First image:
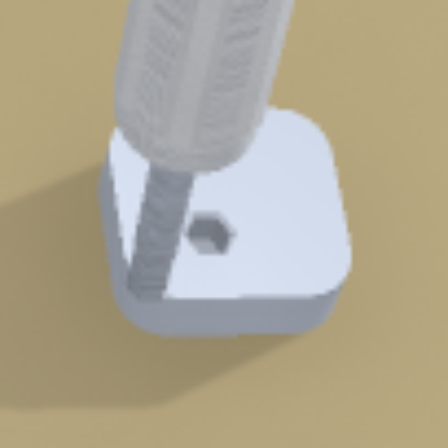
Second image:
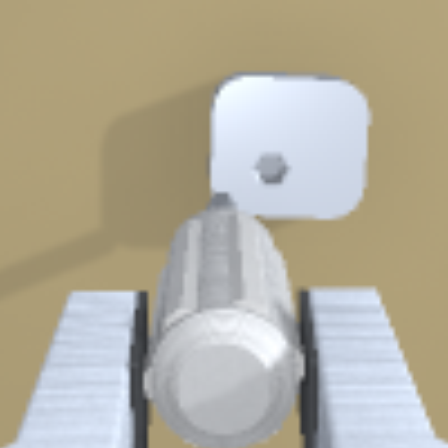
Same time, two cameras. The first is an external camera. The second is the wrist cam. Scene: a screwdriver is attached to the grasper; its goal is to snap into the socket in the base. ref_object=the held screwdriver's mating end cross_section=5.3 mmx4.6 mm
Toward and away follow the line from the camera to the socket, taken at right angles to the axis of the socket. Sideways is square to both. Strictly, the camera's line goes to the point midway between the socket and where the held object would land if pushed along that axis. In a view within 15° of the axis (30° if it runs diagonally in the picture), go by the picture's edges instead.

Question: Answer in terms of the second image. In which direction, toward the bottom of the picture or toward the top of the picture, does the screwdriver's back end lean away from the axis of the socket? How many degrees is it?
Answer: 0°

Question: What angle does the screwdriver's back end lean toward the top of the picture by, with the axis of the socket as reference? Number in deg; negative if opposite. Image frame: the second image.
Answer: 0

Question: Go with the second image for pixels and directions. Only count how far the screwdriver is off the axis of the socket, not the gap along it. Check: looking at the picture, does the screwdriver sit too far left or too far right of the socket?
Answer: Too far left

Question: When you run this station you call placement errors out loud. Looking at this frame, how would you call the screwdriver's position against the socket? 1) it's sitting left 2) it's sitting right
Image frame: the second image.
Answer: 1

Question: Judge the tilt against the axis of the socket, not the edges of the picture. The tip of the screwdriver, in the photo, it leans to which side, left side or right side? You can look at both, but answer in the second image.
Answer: right

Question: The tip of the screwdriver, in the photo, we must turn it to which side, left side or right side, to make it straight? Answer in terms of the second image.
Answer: left

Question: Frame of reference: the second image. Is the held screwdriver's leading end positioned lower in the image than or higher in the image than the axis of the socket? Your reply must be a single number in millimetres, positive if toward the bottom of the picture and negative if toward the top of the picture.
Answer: 6.6
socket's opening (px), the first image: (209, 232)
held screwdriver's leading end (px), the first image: (146, 284)
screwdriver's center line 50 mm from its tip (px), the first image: (193, 78)
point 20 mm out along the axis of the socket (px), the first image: (235, 154)
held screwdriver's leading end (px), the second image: (221, 205)
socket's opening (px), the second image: (271, 170)
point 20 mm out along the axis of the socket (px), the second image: (281, 190)
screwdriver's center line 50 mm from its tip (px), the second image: (222, 271)
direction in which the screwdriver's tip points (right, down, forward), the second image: [0.01, -0.40, 0.92]
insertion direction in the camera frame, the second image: [-0.04, -0.40, 0.92]
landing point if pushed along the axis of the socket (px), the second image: (221, 205)
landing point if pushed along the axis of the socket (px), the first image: (146, 285)
